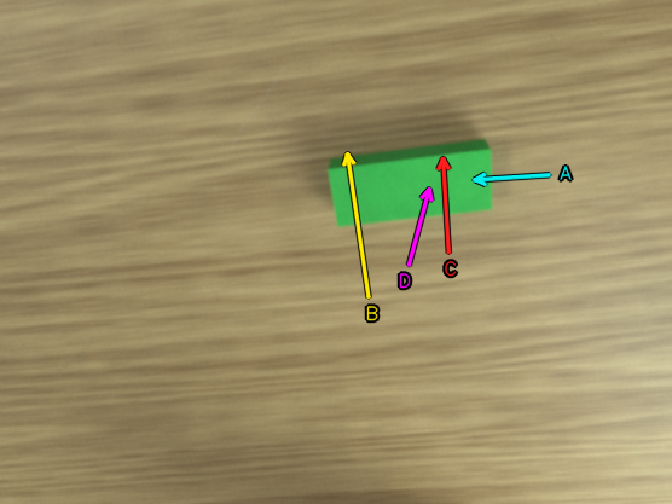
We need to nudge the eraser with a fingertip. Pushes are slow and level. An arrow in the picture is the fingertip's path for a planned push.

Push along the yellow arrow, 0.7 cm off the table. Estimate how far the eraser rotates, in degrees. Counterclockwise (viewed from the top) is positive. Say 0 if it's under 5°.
-45
